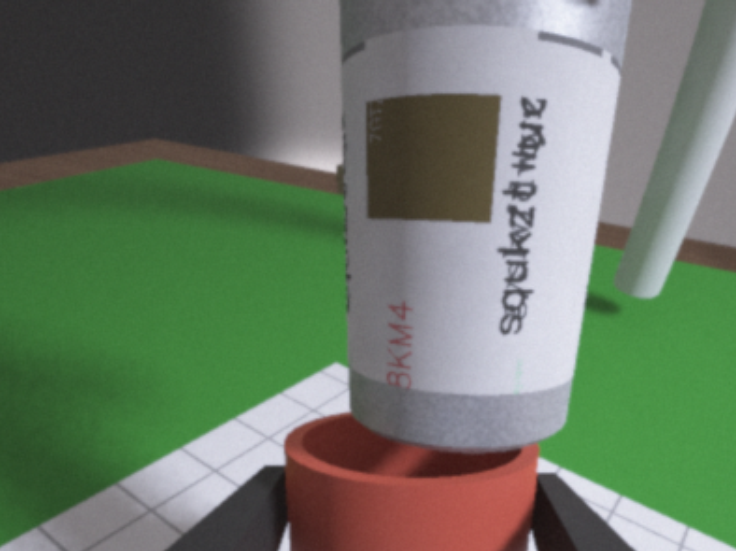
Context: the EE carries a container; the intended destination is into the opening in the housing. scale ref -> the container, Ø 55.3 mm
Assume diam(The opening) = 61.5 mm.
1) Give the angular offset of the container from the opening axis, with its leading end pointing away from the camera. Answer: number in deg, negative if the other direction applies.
5
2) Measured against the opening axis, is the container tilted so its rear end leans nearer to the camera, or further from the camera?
nearer
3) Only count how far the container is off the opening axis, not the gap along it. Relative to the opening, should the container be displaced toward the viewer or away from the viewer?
Away from the viewer
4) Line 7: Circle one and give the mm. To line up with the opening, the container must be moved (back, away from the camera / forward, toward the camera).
Back, away from the camera, 8.2 mm
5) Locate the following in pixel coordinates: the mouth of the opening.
(412, 438)
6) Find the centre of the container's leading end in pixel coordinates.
(456, 412)
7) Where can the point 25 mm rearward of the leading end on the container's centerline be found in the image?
(462, 315)
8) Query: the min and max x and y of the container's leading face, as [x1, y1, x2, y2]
[357, 385, 555, 452]
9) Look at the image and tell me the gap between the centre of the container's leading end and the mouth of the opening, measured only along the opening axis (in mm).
9.9
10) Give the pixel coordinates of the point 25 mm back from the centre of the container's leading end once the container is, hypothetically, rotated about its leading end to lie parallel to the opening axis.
(462, 314)
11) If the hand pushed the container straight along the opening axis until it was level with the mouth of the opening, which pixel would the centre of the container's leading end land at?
(454, 448)
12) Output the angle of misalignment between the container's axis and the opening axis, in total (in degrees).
5
